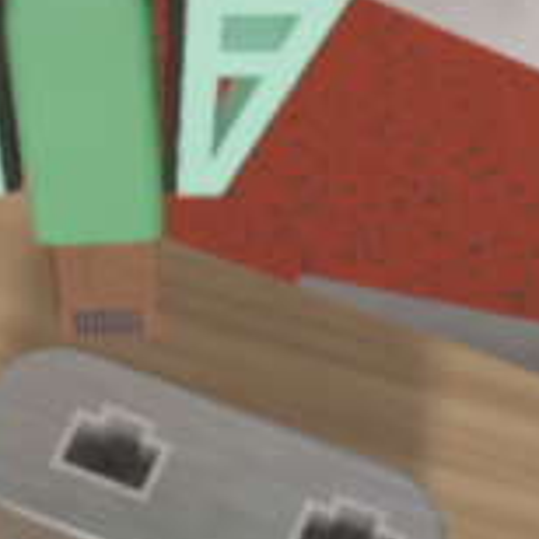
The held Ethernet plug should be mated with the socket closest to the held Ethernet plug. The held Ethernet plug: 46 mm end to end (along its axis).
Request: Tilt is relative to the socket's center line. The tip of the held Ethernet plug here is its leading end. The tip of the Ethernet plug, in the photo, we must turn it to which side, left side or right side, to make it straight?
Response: left

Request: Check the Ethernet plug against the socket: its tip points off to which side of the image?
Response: Right

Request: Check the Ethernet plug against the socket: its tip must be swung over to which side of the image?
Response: Left

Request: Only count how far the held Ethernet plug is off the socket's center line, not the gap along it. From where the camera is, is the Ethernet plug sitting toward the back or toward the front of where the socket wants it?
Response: back

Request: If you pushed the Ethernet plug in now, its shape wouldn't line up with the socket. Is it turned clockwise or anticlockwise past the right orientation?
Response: It's turned anticlockwise past it.

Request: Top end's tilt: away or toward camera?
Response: away

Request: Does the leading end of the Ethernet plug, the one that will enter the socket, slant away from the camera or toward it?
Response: toward
